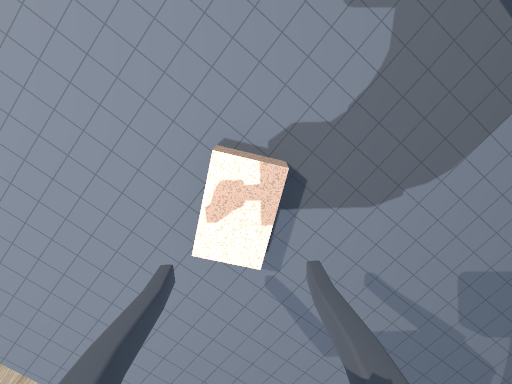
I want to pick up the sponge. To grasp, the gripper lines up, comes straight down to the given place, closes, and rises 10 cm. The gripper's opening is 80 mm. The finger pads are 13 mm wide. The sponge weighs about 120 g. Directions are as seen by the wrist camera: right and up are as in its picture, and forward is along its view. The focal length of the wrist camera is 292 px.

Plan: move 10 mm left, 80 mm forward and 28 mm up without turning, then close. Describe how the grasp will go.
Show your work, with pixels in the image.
Open fingertips: (187, 217) and (278, 214)
Their height above the table: 8 mm
Way in: clear.
The fingers overlap it by 18 mm from their tips.
Width at the pads: 65 mm
Once gripped, the pads press on it about 15° from head-on.
Weight: about 120 g
Center of mass: (238, 208), 9 mm horizontally from the middle of where it's gripped
The pads can hold that.
Answer: It's held firmly, and lifts cleanly.

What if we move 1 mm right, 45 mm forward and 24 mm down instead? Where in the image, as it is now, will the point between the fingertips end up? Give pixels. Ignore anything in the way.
(244, 288)

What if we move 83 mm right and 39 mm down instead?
(377, 336)

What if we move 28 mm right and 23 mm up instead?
(286, 234)

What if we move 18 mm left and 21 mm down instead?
(210, 307)

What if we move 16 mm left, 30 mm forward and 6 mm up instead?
(220, 251)

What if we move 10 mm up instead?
(240, 255)

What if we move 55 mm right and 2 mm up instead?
(331, 269)

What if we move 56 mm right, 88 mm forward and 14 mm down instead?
(307, 261)
